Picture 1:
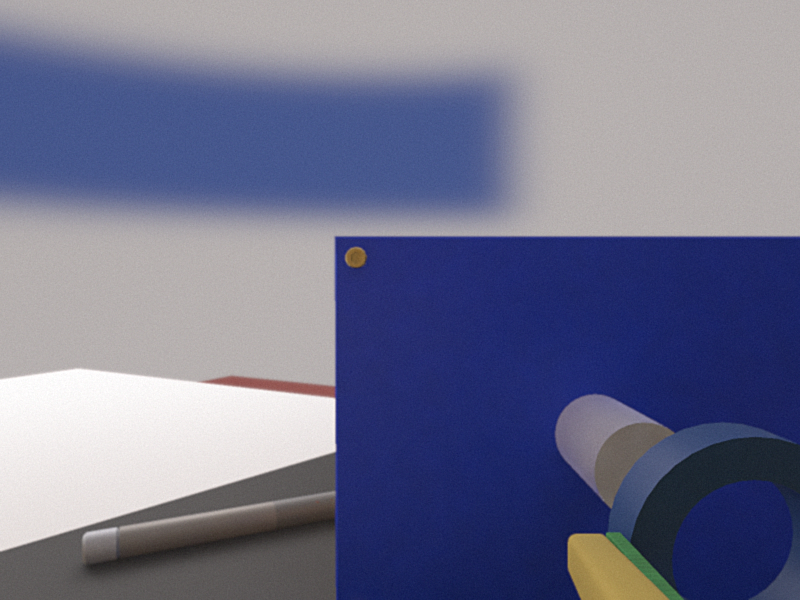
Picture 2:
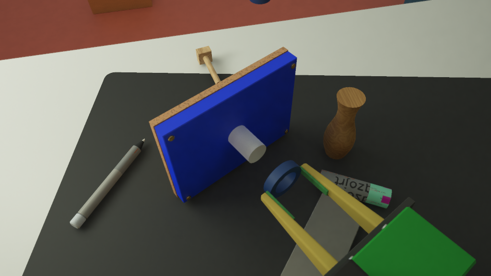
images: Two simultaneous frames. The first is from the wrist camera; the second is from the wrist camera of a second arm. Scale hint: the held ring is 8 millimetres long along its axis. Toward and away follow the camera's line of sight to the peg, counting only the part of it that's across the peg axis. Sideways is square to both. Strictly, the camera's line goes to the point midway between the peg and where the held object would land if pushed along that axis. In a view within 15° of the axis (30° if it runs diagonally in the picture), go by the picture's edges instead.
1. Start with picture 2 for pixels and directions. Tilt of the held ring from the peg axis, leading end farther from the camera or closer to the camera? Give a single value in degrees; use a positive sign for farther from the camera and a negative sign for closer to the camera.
0
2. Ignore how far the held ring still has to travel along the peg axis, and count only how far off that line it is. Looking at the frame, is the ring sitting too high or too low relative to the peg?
Too low
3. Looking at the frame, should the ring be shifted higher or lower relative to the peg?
Higher
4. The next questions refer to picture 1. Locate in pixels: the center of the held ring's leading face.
[719, 534]
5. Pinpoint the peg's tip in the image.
[643, 471]
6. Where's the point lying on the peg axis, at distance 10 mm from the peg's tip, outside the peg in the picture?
[667, 489]
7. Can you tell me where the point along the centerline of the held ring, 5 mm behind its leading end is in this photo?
[739, 549]
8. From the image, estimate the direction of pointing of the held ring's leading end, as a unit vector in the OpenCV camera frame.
[0.00, -0.03, 1.00]
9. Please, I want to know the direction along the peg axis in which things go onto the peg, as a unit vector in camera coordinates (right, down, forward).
[0.00, -0.03, 1.00]
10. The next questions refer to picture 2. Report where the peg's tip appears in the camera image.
[257, 154]
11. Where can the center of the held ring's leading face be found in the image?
[279, 176]
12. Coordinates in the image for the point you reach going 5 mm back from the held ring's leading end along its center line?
[283, 180]
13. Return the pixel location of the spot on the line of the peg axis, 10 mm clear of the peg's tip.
[265, 161]
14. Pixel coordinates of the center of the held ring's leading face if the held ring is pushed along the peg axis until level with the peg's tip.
[256, 154]
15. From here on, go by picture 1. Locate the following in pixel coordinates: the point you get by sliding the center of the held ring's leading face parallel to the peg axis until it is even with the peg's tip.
[640, 471]
